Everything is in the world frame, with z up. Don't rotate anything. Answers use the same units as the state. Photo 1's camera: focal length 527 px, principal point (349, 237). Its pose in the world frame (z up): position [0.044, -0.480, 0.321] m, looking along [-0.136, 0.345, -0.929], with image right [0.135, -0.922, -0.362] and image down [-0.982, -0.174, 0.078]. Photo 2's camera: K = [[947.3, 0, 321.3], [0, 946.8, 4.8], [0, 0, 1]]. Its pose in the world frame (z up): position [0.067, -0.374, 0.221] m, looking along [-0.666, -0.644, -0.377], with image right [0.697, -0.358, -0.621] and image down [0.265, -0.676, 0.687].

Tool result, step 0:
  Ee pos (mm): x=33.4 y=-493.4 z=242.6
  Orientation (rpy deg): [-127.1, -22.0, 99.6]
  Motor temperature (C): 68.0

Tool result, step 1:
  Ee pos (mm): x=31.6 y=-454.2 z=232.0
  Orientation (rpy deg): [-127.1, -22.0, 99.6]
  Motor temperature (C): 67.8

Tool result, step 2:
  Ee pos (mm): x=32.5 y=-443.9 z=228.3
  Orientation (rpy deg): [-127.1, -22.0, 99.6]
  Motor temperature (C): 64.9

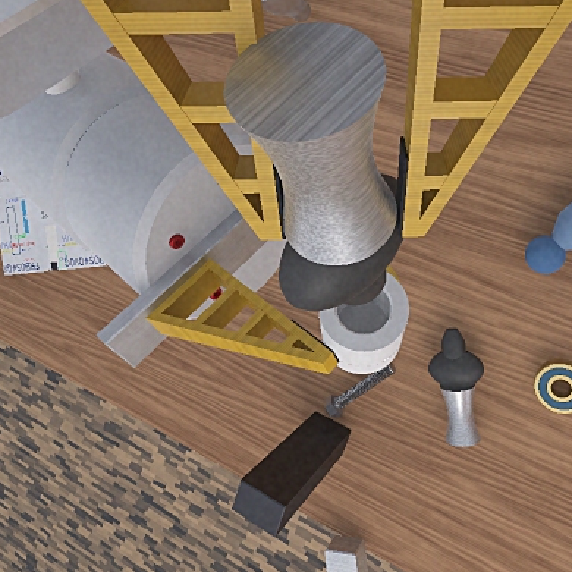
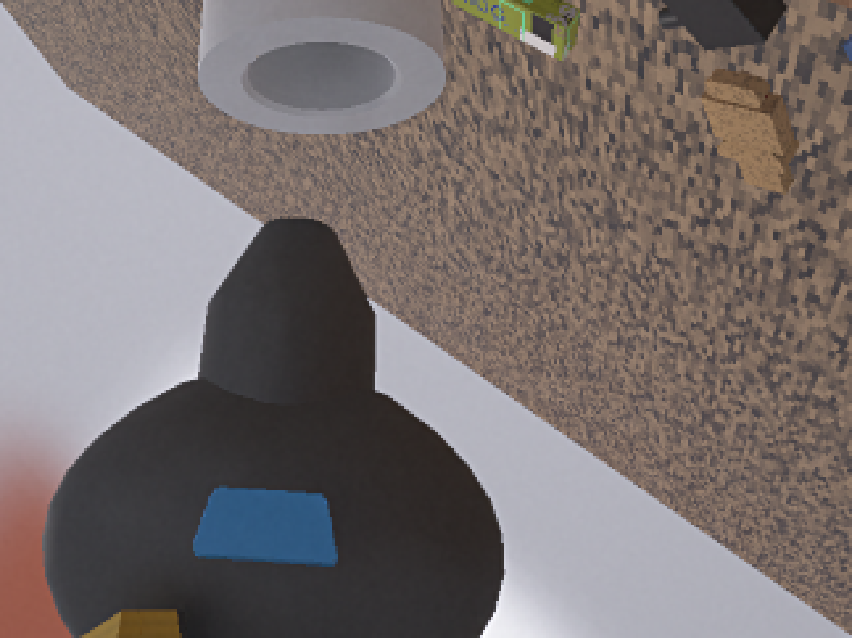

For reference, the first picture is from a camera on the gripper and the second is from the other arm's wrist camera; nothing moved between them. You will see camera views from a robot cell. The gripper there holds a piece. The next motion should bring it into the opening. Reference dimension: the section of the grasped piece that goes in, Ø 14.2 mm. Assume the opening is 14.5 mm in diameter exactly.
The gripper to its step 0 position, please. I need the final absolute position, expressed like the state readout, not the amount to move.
x=33.4 y=-493.4 z=242.6
